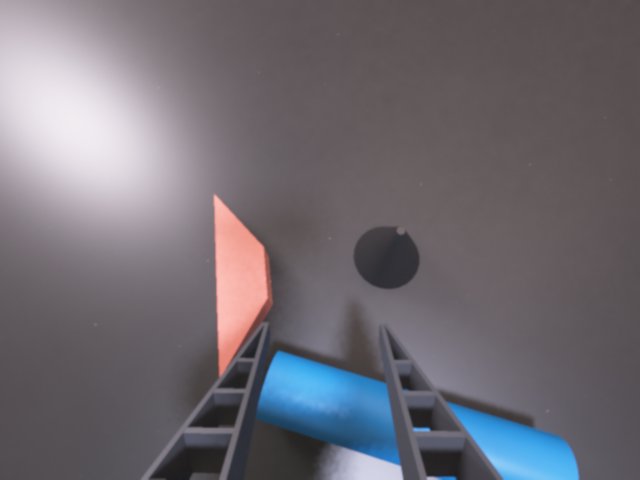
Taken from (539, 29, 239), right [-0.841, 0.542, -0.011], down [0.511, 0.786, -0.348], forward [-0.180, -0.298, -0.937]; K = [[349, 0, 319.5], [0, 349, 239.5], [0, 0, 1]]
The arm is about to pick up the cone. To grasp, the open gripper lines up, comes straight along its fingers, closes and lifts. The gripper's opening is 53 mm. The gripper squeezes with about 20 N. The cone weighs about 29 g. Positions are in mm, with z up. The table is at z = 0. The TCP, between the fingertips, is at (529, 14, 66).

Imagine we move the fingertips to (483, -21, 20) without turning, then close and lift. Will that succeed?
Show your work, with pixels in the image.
Open fingertips: (314, 251) and (394, 252)
Their height above the table: 20 mm
Way in: a finger hits the cone at (398, 255).
Answer: No

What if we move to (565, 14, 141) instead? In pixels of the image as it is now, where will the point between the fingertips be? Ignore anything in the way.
(212, 376)

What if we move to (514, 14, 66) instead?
(349, 314)

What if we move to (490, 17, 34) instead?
(383, 302)

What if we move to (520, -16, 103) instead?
(303, 247)
